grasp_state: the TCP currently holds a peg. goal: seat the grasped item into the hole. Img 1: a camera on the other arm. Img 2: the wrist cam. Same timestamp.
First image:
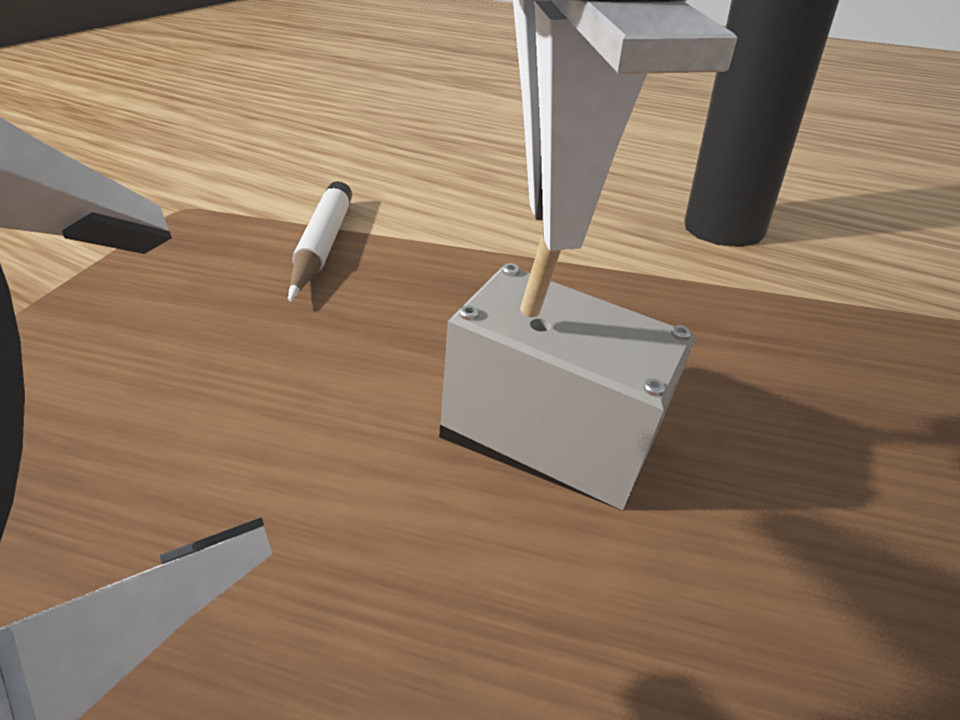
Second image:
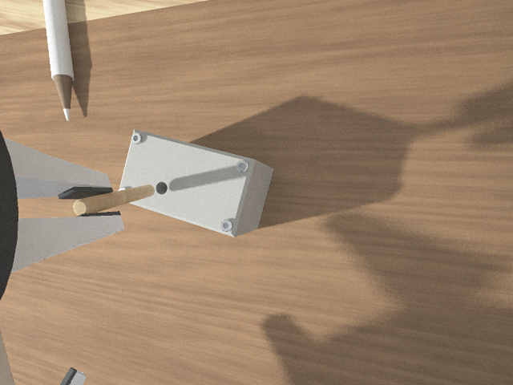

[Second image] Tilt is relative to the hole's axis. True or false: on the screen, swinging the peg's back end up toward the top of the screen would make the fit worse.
False

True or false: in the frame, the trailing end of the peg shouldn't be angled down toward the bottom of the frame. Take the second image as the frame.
True

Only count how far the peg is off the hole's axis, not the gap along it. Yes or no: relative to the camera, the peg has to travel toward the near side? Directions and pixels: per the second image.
Yes

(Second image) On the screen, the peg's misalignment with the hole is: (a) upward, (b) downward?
(b) downward

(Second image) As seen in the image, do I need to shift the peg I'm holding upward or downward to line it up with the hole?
upward

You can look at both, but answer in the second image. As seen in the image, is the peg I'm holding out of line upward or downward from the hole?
downward

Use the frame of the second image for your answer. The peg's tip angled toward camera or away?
away

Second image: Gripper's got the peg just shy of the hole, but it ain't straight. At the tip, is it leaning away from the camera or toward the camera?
Away
